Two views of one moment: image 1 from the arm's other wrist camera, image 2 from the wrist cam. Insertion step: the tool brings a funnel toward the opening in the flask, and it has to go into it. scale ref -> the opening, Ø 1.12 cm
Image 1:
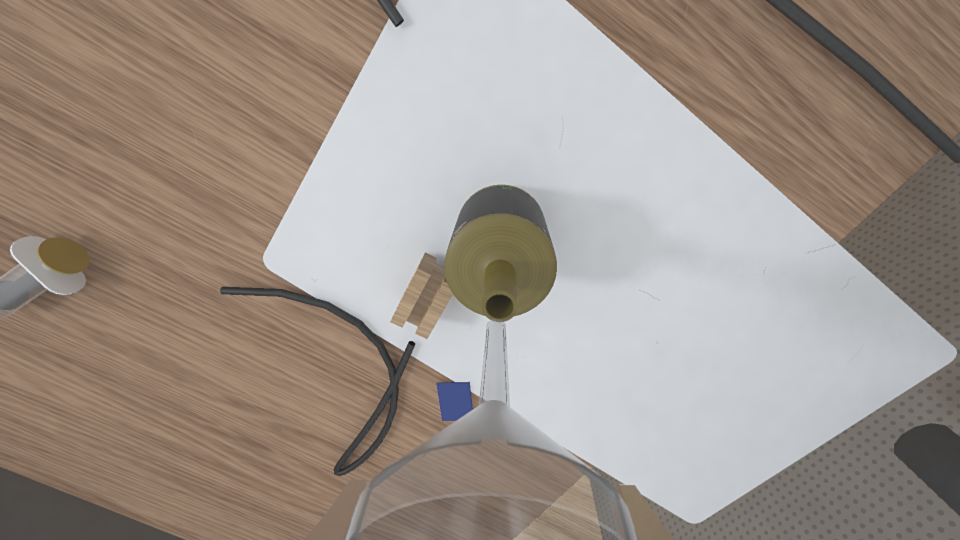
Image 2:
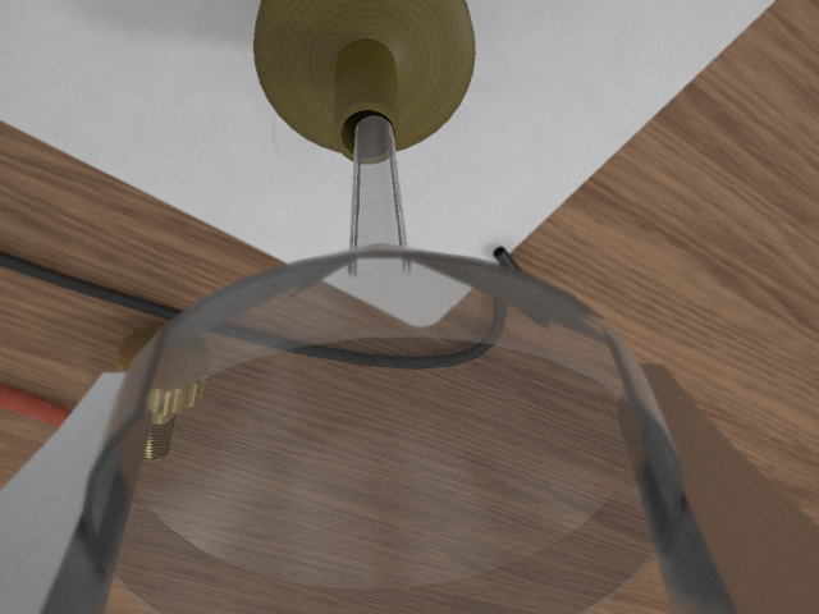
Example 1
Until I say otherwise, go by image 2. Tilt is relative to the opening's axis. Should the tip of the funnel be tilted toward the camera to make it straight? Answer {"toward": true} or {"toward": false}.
{"toward": true}
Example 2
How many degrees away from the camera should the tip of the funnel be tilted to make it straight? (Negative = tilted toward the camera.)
-2°
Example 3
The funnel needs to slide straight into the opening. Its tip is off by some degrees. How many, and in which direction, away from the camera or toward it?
2 degrees, away from the camera.
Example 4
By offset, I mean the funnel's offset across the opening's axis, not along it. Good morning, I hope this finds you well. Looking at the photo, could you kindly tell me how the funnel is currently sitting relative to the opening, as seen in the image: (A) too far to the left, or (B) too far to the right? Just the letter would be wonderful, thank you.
B
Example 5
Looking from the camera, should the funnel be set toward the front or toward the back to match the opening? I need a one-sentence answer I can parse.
It should be set toward the back.
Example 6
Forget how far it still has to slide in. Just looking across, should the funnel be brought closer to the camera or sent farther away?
farther away
